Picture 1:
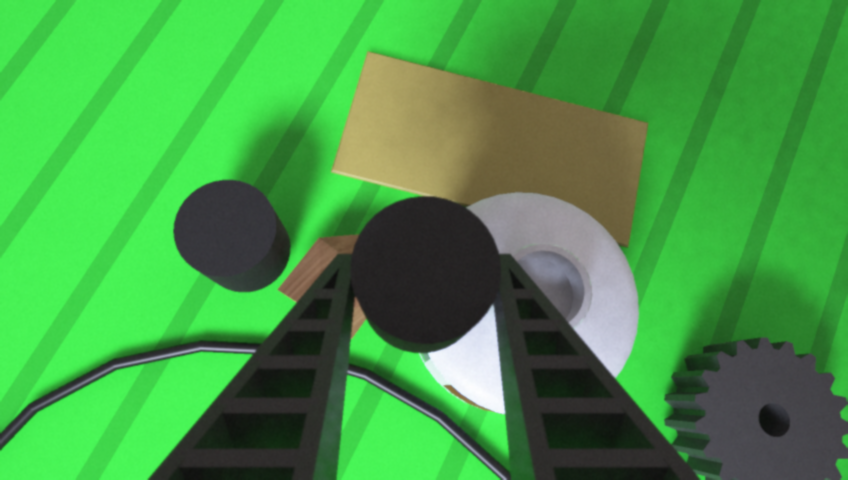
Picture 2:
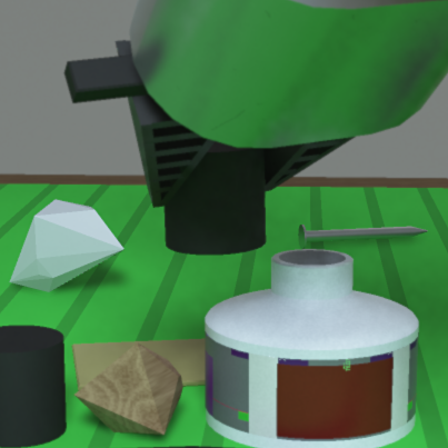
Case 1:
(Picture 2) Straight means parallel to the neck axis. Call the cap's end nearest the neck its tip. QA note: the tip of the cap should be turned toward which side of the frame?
Left
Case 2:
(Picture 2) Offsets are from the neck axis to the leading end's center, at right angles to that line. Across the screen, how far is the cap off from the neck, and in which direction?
30 mm to the left
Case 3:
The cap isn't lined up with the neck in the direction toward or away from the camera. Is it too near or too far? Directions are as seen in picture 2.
Too near
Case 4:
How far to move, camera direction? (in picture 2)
16 mm away from the camera.
